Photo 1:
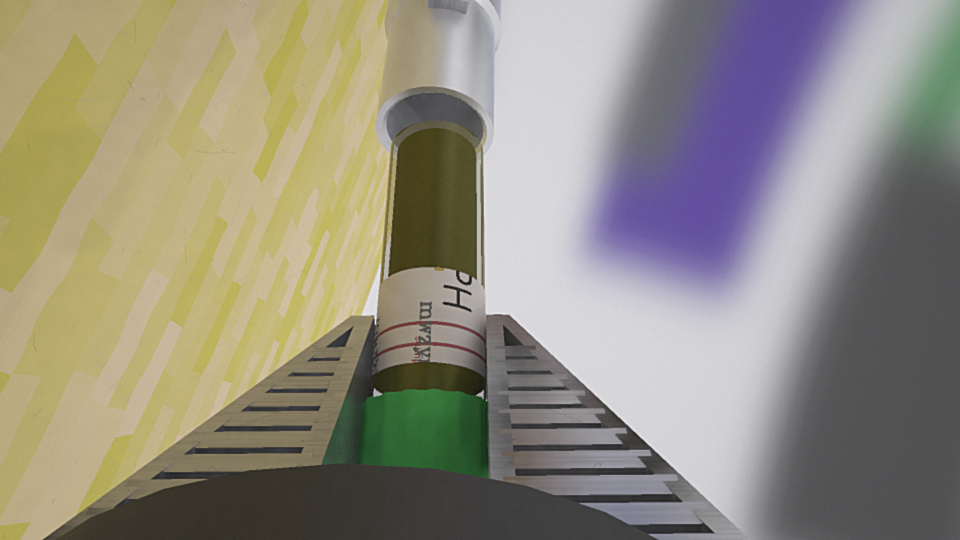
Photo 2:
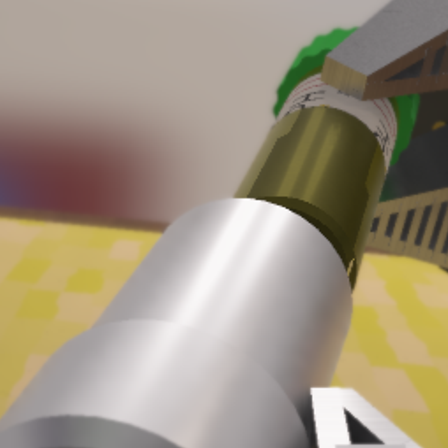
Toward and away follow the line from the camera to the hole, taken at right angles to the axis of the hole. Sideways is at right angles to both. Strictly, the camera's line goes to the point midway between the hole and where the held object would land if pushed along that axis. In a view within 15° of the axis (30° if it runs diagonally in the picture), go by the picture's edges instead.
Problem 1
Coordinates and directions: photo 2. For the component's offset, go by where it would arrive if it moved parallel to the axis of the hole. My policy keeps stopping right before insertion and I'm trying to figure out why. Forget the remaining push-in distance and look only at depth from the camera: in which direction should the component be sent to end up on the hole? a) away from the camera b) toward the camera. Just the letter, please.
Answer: a

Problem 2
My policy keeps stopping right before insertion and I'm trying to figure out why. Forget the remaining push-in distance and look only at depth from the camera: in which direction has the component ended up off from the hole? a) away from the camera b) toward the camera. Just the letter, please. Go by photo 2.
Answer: b

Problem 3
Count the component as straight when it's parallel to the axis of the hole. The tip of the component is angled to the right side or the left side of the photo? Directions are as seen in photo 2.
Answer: It is angled to the right side.

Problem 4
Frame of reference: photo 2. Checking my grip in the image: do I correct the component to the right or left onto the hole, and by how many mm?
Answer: Left, 2.1 mm
